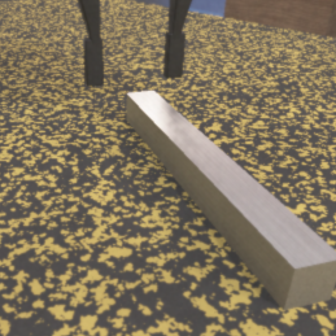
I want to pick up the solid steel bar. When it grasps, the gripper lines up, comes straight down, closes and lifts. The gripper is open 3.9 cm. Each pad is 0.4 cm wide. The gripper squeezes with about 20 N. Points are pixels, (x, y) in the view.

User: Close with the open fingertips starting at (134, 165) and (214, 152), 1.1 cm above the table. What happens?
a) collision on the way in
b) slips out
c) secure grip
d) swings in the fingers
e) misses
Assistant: c
